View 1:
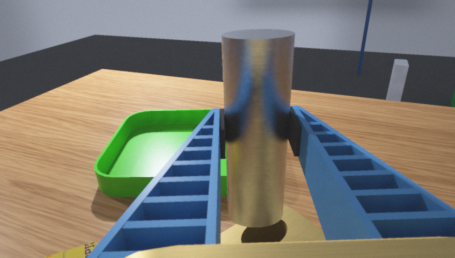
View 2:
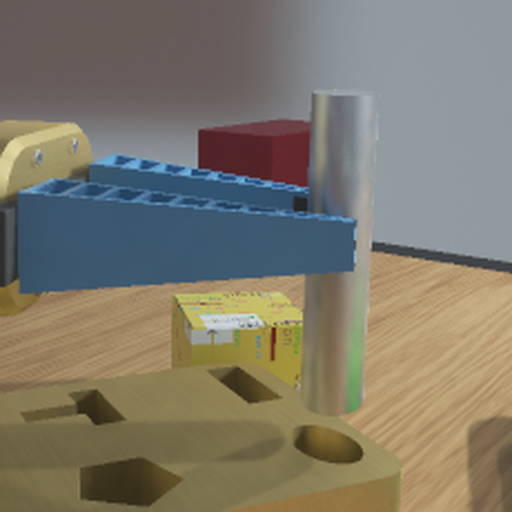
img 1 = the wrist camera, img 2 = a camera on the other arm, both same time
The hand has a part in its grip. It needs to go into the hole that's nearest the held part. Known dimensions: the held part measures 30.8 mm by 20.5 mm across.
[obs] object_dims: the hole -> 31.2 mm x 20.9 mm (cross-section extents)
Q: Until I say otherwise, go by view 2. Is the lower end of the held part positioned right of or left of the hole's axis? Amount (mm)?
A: right, 1.4 mm
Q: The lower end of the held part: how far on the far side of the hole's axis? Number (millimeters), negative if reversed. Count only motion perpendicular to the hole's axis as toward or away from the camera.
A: 5.2
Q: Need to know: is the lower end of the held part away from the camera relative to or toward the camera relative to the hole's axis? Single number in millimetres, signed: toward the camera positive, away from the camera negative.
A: -5.2
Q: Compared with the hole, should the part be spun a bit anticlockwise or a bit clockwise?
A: anticlockwise
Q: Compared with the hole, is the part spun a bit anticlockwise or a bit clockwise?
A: clockwise
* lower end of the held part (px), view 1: [255, 214]
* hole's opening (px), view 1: [264, 232]
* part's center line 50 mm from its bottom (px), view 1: [256, 136]
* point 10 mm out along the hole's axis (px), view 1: [264, 219]
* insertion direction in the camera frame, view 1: [0.03, 0.88, 0.47]
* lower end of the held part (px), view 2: [331, 397]
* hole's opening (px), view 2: [325, 443]
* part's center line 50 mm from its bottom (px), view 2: [338, 248]
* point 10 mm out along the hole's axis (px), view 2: [326, 414]
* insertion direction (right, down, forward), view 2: [-0.02, 0.98, 0.17]
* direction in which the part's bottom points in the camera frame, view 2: [-0.02, 0.98, 0.17]
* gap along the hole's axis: 13.7 mm
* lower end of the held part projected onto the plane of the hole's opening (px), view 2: [329, 437]
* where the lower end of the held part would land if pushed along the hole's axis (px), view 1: [255, 231]
